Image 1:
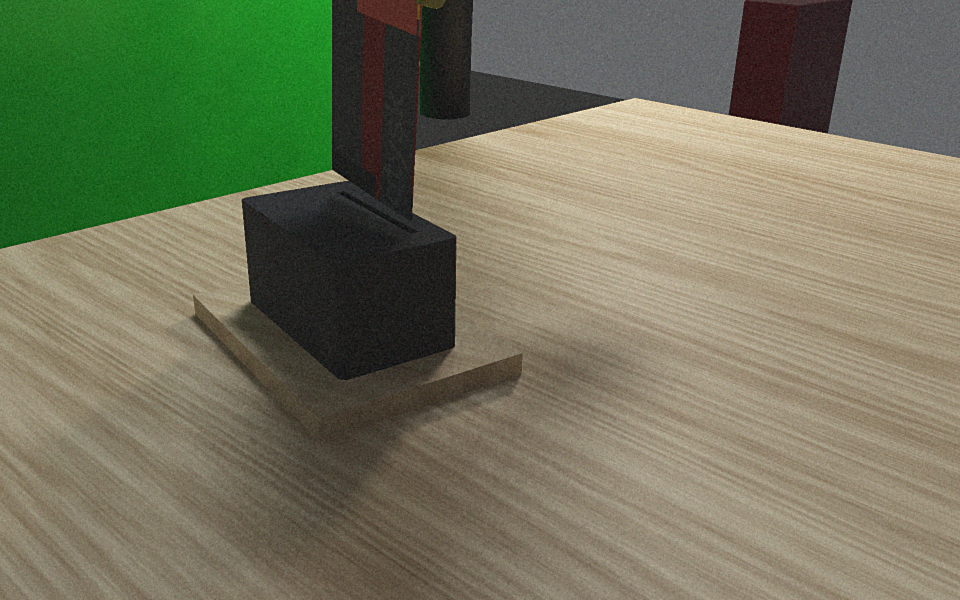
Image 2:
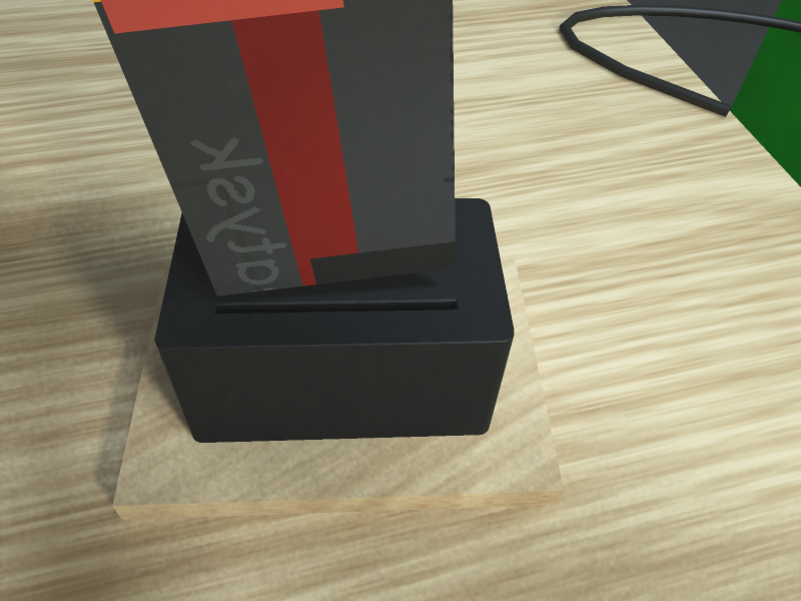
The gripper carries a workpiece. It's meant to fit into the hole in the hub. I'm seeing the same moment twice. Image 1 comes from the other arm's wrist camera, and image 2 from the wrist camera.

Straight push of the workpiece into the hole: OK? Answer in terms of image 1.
No. Swing the workpiece's tail end 3° left and 5° to the far side, pivoting on its bottom. Turn it 3° clockwise, as seen from its tail end. Shift the workpiece 1.7 mm right and 0.8 mm to the far side. Then guide it straight in.
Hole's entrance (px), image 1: (375, 210)
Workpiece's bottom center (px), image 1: (369, 194)
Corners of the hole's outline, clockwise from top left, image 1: (337, 192), (343, 191), (417, 231), (411, 233)
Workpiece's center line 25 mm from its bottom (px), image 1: (371, 129)
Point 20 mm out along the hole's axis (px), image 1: (373, 158)
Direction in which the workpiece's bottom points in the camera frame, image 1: [-0.08, 0.87, 0.49]
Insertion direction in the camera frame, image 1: [-0.03, 0.91, 0.41]
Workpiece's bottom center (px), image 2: (336, 281)
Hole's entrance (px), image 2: (336, 306)
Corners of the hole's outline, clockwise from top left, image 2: (215, 304), (455, 300), (456, 308), (214, 312)
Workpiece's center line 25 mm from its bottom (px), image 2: (319, 198)
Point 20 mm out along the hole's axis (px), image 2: (333, 246)
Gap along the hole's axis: 6.7 mm
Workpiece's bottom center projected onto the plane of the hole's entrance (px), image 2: (337, 300)
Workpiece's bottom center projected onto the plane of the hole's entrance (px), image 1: (370, 211)

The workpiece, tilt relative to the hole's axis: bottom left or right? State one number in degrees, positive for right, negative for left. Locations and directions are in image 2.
6

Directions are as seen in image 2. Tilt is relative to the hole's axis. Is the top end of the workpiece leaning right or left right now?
Left
